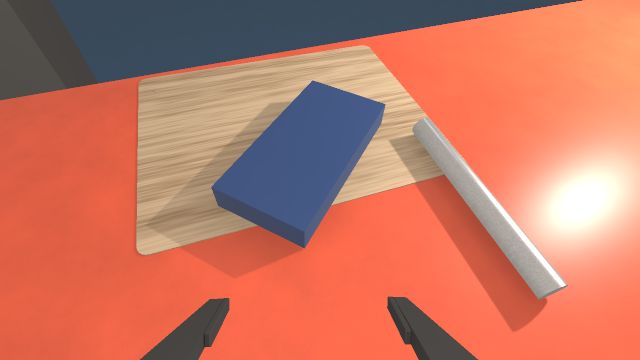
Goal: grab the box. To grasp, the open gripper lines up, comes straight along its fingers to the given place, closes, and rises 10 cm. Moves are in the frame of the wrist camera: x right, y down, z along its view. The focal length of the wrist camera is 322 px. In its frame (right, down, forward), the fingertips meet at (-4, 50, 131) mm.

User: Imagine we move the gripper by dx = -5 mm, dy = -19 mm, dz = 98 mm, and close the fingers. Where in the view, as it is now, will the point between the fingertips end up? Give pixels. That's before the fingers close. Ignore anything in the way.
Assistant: (306, 223)

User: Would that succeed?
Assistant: No
